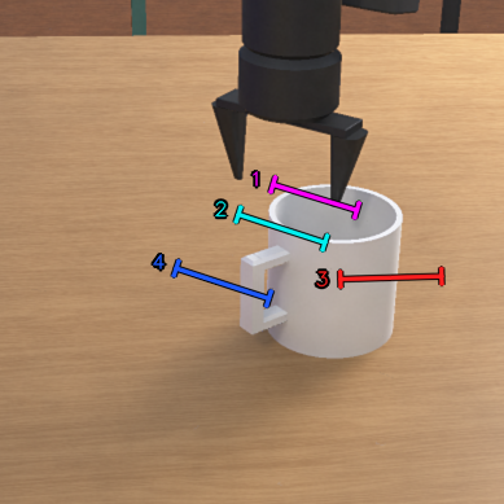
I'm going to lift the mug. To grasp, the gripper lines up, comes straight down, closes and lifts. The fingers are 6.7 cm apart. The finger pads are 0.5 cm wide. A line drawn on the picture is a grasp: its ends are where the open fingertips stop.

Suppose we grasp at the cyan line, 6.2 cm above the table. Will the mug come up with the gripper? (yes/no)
yes
